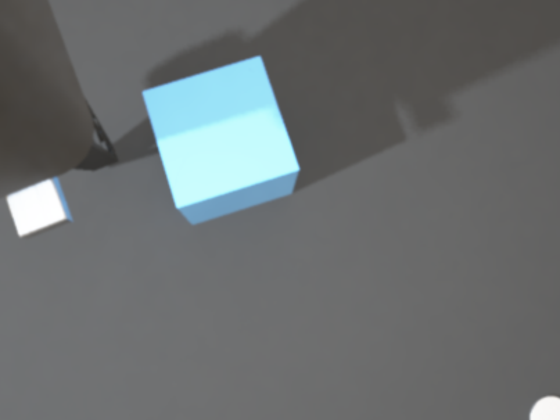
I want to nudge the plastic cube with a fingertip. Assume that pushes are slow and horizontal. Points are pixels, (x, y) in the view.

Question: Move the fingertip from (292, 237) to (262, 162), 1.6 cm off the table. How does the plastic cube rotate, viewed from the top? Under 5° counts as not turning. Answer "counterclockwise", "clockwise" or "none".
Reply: counterclockwise
